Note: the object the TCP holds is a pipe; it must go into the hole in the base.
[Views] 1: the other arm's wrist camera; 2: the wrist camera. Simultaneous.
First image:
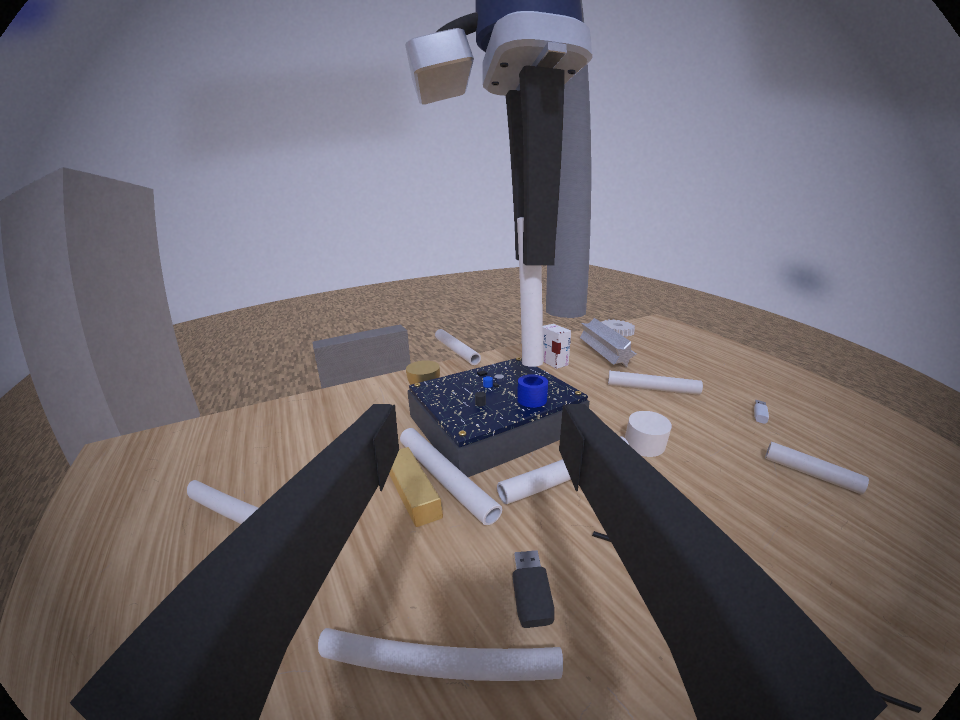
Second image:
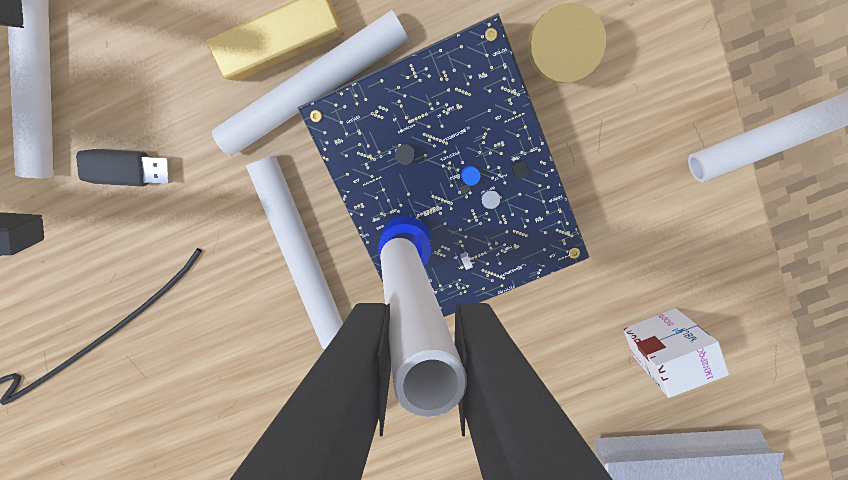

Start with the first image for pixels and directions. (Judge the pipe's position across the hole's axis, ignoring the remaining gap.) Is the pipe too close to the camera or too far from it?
Too close
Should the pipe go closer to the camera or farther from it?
Farther
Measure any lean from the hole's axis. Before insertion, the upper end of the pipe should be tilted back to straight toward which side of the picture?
Right
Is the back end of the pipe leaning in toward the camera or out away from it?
away
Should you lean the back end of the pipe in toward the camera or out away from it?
toward
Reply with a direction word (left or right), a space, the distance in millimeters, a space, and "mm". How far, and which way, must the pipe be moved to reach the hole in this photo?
right 1 mm
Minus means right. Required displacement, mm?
-1 mm
